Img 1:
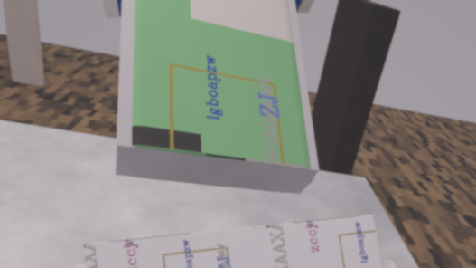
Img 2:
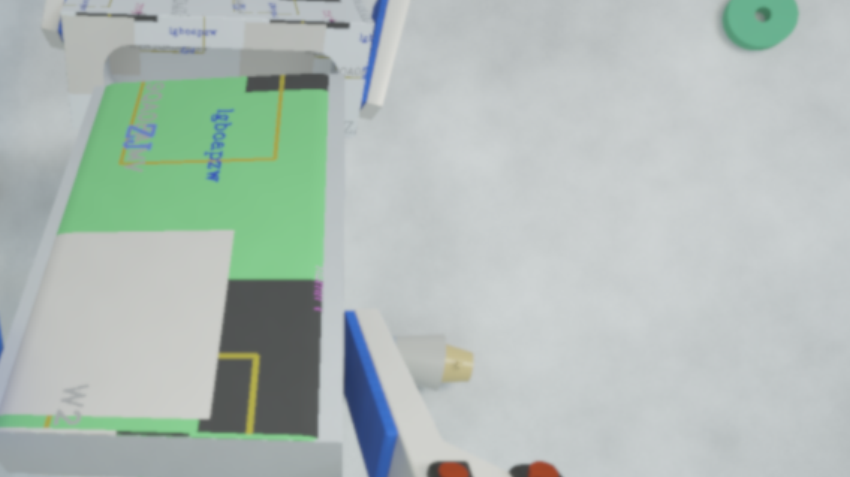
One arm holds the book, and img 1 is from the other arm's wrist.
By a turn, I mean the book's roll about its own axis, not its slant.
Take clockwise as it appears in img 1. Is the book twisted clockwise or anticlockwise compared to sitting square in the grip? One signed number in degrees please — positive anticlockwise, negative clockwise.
-10
